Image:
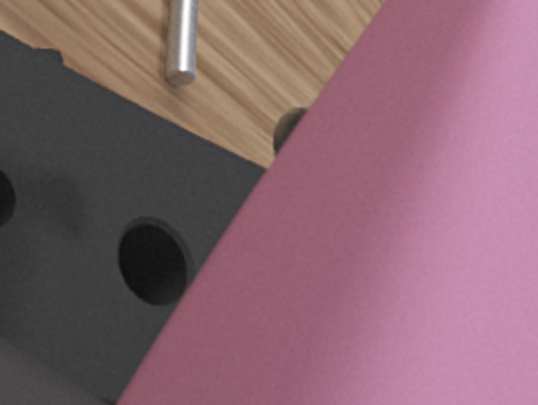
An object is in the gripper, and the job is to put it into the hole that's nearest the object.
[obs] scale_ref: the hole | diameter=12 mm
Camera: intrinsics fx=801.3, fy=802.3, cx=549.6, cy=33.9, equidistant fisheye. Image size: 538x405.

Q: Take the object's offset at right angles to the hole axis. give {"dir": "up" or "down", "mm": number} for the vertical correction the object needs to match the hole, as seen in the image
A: {"dir": "down", "mm": 4.9}
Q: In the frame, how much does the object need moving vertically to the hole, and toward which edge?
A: 4.9 mm, toward the bottom edge
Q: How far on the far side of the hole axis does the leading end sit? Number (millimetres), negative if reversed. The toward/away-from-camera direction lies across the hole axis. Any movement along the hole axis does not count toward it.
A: +2.4
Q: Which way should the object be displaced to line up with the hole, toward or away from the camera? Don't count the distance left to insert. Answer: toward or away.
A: toward
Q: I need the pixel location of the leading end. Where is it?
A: (286, 155)
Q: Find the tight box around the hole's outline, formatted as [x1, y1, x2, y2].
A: [120, 222, 190, 304]
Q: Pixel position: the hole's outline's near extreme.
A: (127, 278)
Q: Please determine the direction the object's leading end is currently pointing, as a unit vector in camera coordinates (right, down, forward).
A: [-0.82, 0.43, 0.38]
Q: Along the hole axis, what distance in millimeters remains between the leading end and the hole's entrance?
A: 29.1 mm
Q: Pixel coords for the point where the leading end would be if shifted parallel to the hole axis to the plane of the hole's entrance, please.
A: (152, 225)
